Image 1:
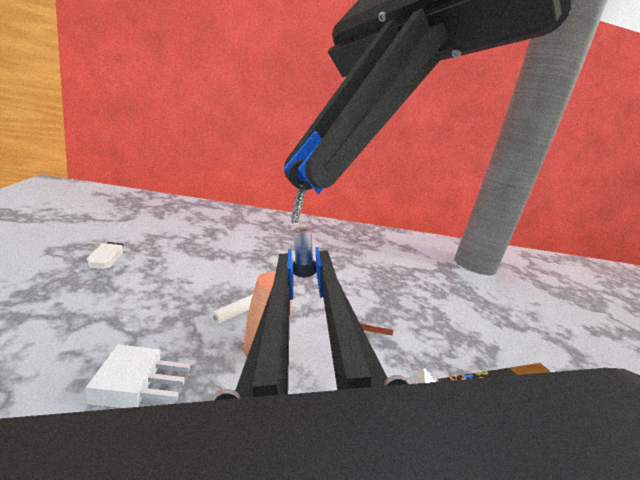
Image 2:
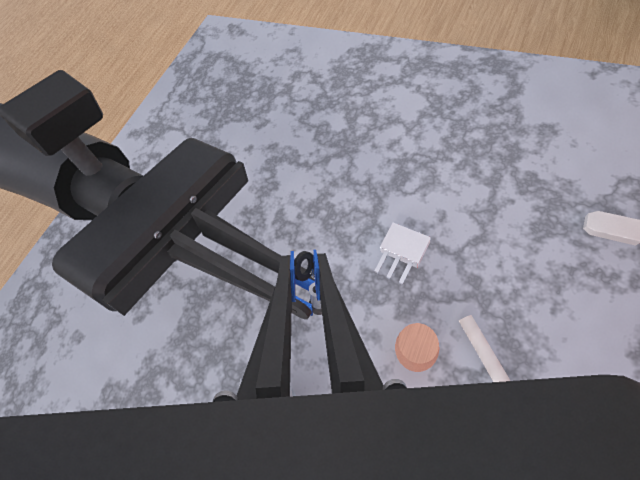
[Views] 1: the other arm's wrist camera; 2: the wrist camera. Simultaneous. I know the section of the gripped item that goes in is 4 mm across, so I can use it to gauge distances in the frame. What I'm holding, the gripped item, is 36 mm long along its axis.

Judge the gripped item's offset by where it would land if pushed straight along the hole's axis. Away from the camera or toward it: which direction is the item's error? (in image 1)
Away from the camera.
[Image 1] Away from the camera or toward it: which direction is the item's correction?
Toward the camera.
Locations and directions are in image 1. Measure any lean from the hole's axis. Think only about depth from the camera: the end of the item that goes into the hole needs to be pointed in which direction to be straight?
Toward the camera
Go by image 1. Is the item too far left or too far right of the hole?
left
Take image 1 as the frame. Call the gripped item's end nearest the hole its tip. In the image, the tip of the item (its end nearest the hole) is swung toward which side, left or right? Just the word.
left
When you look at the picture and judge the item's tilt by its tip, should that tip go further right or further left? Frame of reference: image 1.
The tip should go further right.
